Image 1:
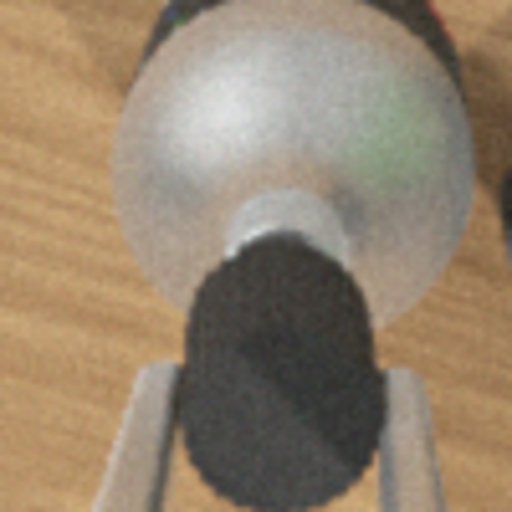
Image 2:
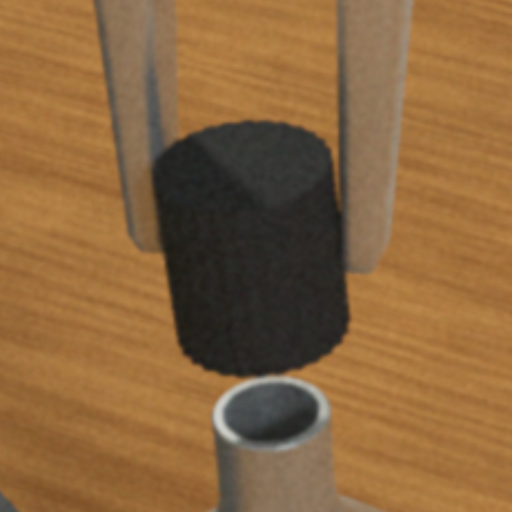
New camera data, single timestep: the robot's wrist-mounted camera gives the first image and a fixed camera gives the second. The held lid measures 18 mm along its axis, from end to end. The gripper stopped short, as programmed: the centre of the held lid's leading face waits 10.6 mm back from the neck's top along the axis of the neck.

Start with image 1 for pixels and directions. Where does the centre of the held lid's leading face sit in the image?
x=278, y=328

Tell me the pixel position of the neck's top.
x=282, y=284

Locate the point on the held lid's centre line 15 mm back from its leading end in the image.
x=281, y=403

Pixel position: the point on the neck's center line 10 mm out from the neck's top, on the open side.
x=278, y=327

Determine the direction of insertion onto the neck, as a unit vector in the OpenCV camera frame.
[-0.01, -0.17, 0.98]

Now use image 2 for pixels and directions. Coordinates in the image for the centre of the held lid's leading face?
x=264, y=327

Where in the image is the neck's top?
x=271, y=411

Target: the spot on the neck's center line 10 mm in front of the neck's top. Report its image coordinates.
x=264, y=331

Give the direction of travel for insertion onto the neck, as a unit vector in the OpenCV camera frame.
[-0.05, 0.82, 0.57]

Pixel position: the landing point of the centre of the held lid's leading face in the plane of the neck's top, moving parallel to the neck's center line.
x=270, y=412

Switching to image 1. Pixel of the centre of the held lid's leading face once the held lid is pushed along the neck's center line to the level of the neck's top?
x=282, y=283

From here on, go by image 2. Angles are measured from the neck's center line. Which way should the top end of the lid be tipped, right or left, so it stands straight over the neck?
It should be tipped right.
